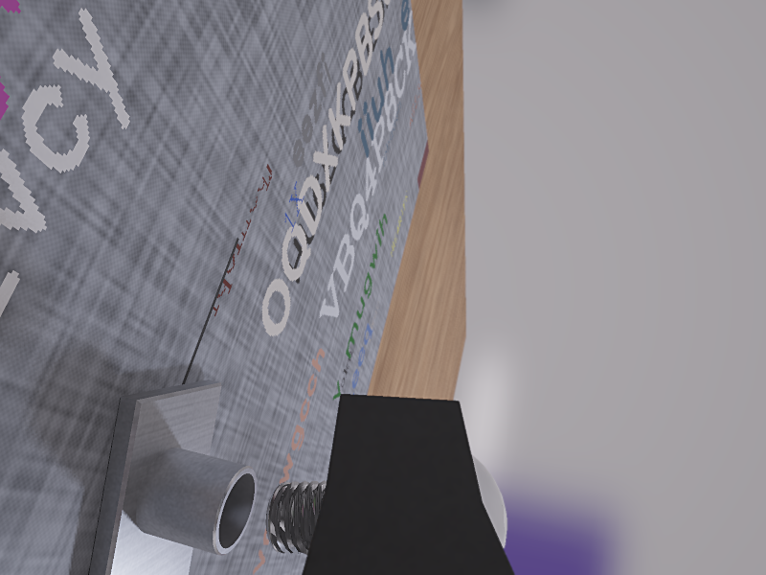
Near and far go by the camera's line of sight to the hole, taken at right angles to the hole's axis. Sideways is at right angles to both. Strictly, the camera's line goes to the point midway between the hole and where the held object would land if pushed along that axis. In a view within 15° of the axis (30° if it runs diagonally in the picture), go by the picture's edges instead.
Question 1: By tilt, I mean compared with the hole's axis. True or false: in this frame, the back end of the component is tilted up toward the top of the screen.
True
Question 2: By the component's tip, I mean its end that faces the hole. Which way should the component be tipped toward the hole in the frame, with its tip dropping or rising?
rising
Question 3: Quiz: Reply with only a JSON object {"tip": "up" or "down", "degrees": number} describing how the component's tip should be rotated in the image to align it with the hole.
{"tip": "up", "degrees": 11.8}
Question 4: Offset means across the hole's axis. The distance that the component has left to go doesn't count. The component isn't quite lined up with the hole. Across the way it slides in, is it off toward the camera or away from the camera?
toward
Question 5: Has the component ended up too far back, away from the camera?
No
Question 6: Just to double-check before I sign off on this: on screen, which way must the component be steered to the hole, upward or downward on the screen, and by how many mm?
Downward, 1.0 mm
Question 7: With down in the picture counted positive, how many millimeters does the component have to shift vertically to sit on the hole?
1.0 mm
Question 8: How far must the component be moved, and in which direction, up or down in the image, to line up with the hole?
1.0 mm down
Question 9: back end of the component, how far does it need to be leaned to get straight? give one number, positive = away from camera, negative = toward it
+11.8°
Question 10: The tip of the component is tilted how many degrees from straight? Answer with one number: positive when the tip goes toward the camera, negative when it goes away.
-11.8°
